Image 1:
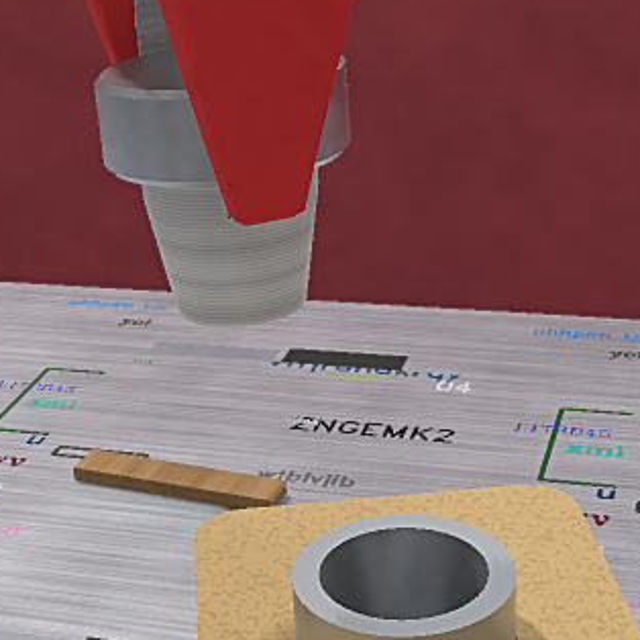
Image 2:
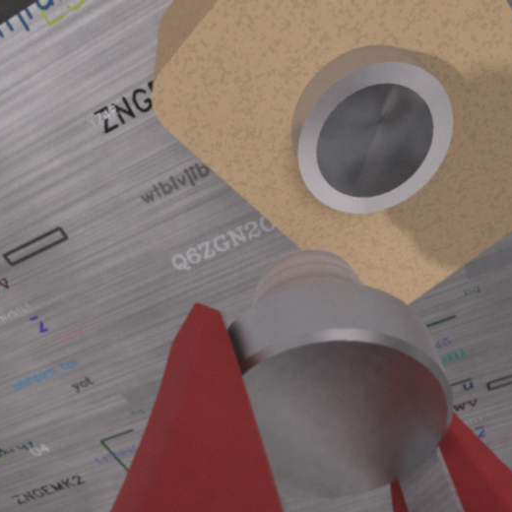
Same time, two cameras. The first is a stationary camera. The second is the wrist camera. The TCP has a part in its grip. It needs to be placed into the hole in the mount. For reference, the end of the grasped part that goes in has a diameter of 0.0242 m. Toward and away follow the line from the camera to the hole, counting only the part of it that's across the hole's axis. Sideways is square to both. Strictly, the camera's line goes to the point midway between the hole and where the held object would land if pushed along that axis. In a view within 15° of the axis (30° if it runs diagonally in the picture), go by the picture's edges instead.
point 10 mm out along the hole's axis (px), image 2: (384, 163)
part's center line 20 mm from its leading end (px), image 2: (318, 364)
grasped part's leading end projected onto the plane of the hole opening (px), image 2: (280, 188)
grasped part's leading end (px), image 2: (306, 293)
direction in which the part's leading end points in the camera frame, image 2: [0.05, -0.68, 0.74]
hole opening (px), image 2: (374, 144)
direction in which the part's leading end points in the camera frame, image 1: [0.09, 0.93, 0.36]
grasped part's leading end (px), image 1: (242, 303)
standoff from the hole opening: 0.0417 m
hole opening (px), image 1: (403, 571)
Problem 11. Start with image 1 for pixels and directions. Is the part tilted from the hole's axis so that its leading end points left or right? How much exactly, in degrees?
1.2 degrees right
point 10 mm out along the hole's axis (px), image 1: (401, 513)
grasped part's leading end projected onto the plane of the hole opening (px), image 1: (261, 556)
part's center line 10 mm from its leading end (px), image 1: (235, 236)
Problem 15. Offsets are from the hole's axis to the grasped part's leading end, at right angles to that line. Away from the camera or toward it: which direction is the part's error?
Away from the camera.
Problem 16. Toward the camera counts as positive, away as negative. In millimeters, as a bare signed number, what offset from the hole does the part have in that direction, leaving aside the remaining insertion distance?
-6.3
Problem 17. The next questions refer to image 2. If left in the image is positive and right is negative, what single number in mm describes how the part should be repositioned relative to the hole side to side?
-22.0 mm
